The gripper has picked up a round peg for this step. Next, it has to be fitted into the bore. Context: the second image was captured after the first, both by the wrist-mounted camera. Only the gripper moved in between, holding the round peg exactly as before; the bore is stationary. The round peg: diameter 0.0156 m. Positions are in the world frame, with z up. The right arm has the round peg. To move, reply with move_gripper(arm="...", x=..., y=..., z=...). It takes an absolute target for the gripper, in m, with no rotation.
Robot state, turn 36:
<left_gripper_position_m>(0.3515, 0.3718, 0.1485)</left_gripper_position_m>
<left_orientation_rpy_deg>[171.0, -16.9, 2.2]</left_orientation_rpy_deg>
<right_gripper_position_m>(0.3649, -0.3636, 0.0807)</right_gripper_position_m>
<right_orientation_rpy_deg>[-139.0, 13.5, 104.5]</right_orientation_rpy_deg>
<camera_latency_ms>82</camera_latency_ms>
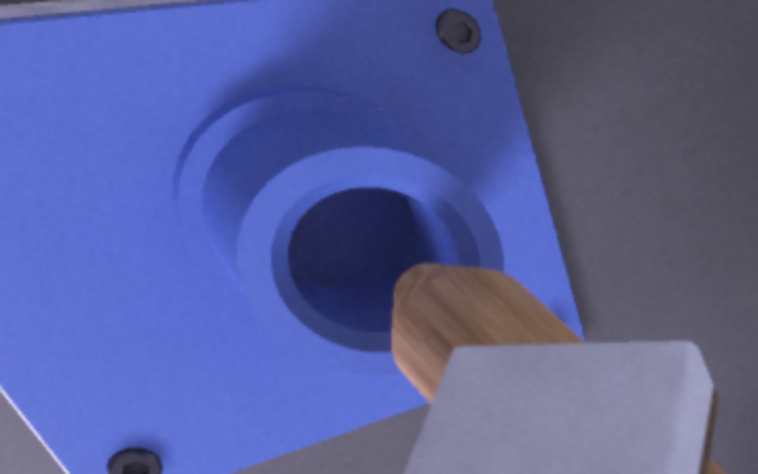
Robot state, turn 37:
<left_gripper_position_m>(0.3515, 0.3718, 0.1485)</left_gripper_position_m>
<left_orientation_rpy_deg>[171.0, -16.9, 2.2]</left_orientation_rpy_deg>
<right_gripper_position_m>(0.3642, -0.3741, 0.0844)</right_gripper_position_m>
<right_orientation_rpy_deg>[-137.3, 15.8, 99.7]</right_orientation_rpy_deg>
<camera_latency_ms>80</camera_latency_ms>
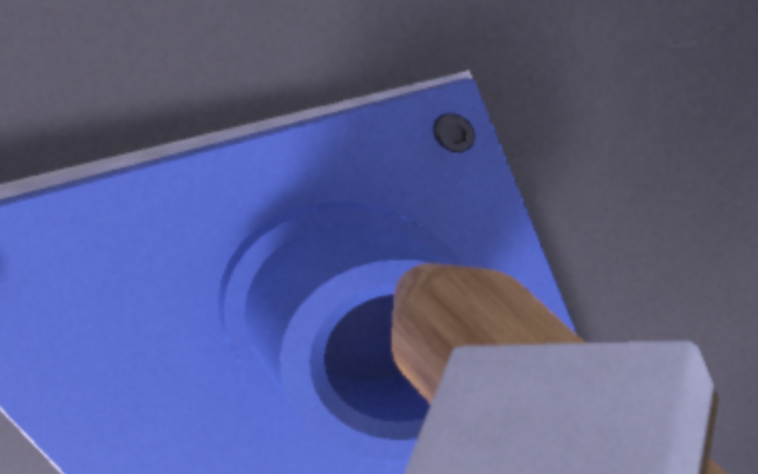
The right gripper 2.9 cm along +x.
move_gripper(arm="right", x=0.3932, y=-0.3741, z=0.0844)
